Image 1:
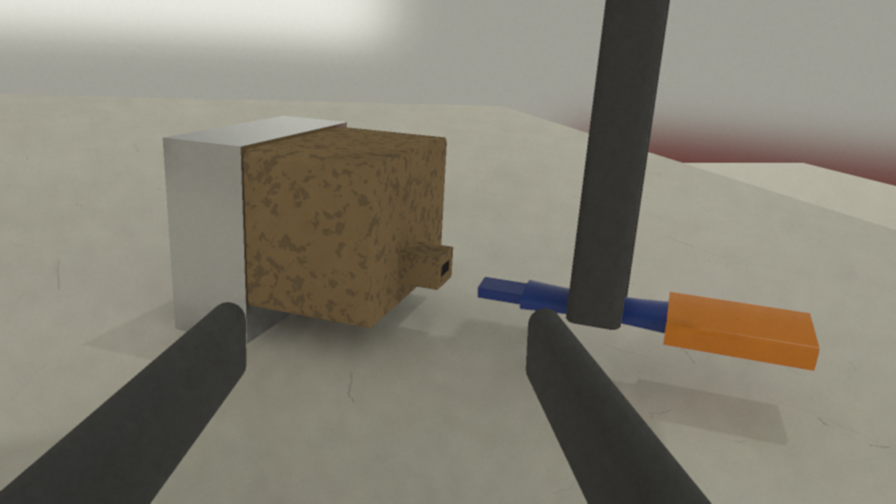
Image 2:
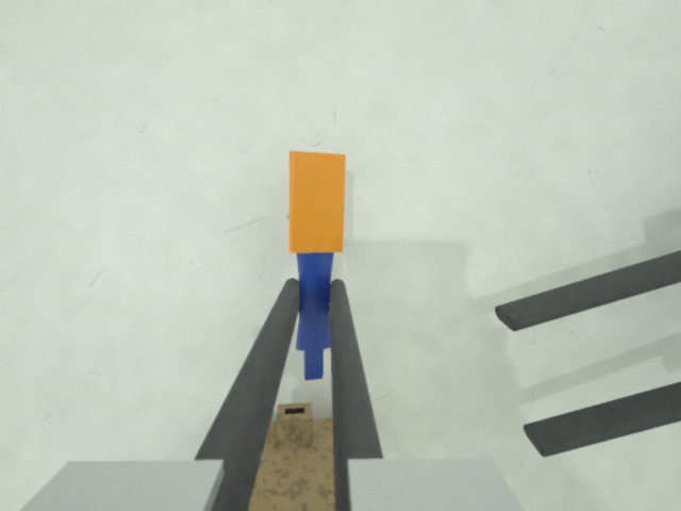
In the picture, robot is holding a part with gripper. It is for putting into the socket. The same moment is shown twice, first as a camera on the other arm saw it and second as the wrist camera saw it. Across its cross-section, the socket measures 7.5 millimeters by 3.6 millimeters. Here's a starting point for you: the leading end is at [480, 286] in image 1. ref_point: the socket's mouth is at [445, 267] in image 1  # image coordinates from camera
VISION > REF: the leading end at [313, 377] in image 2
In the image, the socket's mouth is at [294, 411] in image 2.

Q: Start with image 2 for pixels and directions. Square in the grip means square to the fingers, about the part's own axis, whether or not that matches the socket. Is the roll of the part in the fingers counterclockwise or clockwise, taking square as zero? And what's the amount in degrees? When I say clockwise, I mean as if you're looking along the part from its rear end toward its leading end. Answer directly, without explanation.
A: Counterclockwise, 12°
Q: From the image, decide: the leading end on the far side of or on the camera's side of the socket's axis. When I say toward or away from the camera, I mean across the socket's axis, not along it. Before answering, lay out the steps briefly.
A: Image 2: leading end at [313, 377], socket at [294, 411]
Image 1: leading end at [480, 286], socket at [445, 267]
Let g be the gap along the axis, d the offset away from image 2's camera, and s the offset to the right in image 2
s ≈ 7.0 mm
In image 2 it looks 11.3 mm out along the axis: 0.82 g + 0.57 d - 0.02 s = 11.3
In image 1 it looks 3.7 mm across the axis (down is positive): 0.95 d + 0.31 s = 3.7
Solving: g = 12.8 mm, d = 1.6 mm
Answer: Far side
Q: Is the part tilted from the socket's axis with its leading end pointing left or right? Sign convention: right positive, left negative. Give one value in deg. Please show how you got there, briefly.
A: Leading end at [313, 377]
50 mm back along its center line: [315, 250]
If it were straight, that would be at [315, 250]
The difference has a component of 0.0 px right
At about 2.75 px/mm, that's 0.0 / 2.75 = 0.0 mm
Its rear end leans asin(0.0 / 50) = 0° that way
Answer: 0
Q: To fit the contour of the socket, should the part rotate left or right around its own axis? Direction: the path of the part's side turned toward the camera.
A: Left
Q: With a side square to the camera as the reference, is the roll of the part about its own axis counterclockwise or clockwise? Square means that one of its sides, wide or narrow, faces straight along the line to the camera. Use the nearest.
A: Counterclockwise
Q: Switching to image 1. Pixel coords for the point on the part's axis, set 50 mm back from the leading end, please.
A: [667, 317]
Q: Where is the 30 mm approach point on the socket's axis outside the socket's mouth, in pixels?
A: [546, 284]
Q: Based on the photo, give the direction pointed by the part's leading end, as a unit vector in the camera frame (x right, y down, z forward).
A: [-0.95, -0.14, 0.29]
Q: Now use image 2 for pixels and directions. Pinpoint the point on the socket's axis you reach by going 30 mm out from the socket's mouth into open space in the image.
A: [295, 338]
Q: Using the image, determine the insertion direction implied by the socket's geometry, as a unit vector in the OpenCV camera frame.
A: [-0.03, 0.99, 0.16]
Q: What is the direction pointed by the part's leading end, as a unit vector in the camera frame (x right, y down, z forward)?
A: [-0.03, 0.99, 0.16]
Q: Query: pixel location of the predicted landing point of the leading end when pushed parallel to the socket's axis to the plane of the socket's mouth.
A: [312, 407]
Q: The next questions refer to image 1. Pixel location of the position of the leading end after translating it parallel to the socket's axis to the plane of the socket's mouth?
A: [437, 279]
